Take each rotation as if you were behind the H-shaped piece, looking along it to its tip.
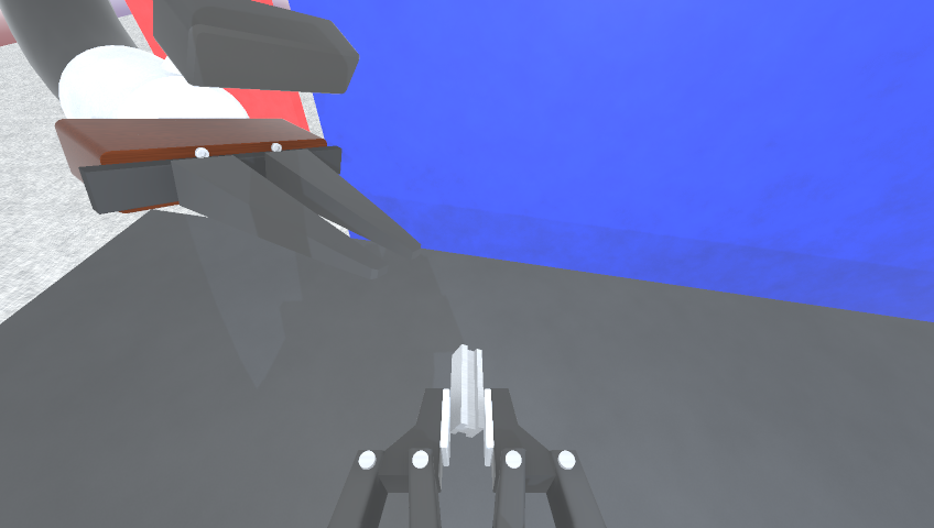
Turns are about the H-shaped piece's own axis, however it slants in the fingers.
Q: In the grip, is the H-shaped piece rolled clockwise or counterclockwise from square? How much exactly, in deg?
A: 28 degrees clockwise
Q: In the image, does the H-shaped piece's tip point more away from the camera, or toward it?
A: Away
